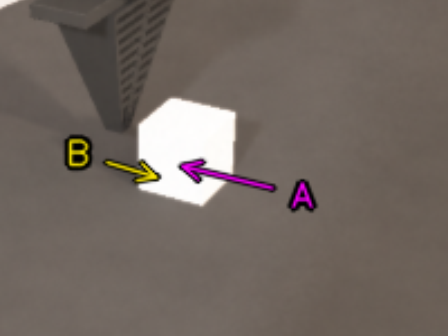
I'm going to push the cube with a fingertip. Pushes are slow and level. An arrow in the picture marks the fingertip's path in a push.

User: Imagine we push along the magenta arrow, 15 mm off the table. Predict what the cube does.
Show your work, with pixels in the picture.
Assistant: The push goes from [272, 188] to [182, 166].
In the picture, it goes mostly left.
The center of mass is at [186, 150].
The push's line passes below the center of mass.
Pushing left, below the center of mass, turns it clockwise.
Answer: It slides, and turns clockwise by about 25° (seen from above).
